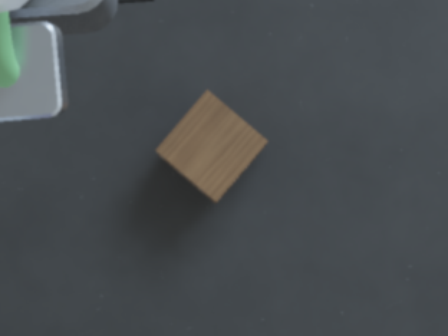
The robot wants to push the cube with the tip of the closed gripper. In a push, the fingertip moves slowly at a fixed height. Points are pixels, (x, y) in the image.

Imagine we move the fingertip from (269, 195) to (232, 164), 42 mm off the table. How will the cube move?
It slides along with almost no turn.
